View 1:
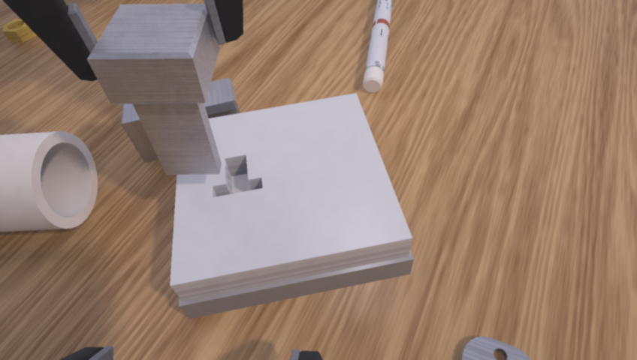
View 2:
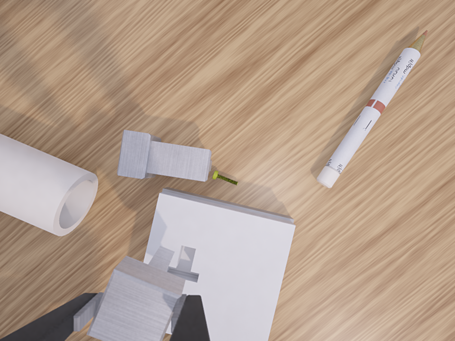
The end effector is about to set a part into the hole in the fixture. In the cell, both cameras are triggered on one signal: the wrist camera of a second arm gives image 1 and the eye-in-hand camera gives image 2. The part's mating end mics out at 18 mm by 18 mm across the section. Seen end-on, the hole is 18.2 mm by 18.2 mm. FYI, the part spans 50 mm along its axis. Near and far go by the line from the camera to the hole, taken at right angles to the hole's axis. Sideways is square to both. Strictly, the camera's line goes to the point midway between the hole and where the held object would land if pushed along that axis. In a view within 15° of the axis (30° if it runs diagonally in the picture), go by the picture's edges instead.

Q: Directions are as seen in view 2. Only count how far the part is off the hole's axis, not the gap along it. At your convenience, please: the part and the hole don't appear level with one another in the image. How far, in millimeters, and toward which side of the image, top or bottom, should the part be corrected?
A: Toward the bottom, 3 mm
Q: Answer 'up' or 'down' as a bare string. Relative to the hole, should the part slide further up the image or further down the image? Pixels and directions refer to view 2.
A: down
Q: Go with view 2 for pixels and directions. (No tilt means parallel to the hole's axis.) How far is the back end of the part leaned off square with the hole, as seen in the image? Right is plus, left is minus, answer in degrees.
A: 3.2°
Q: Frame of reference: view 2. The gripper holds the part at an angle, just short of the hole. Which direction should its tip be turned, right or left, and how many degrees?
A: Right, 3.2 degrees
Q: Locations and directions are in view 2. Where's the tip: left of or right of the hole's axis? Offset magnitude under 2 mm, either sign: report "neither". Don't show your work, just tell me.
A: Left
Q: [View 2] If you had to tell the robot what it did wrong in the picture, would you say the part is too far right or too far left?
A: I'd say it's too far left.
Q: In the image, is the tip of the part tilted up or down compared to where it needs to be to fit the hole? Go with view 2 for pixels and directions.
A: up
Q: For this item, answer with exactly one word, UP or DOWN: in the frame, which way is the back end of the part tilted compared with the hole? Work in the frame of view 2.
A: DOWN
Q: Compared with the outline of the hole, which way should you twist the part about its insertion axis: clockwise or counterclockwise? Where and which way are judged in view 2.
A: Twist it counterclockwise.
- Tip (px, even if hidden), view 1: [198, 156]
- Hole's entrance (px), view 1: [236, 174]
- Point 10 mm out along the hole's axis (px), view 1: [230, 155]
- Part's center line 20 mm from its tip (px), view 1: [183, 113]
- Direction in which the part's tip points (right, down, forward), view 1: [0.01, 0.63, 0.78]
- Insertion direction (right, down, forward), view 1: [0.07, 0.63, 0.77]
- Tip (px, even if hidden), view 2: [161, 263]
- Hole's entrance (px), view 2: [184, 262]
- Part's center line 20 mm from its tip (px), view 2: [152, 280]
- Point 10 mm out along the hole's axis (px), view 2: [181, 269]
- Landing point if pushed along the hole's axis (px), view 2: [166, 256]
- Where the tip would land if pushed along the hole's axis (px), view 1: [207, 177]
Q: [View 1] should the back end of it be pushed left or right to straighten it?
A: left
